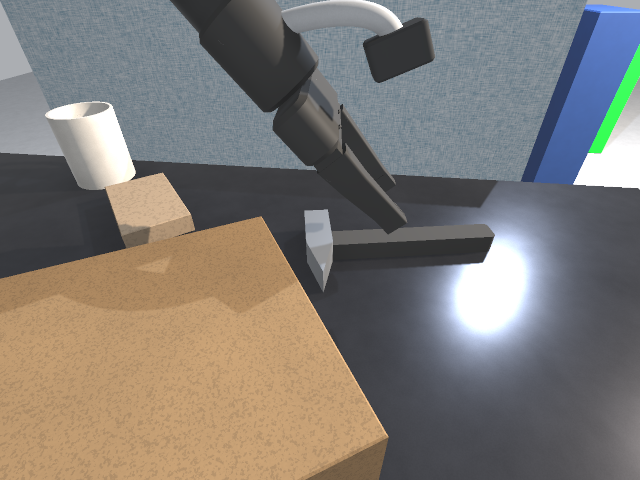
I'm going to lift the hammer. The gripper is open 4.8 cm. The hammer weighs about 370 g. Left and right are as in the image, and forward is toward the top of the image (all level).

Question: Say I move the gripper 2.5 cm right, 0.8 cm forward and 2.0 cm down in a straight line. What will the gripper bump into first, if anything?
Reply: Nothing
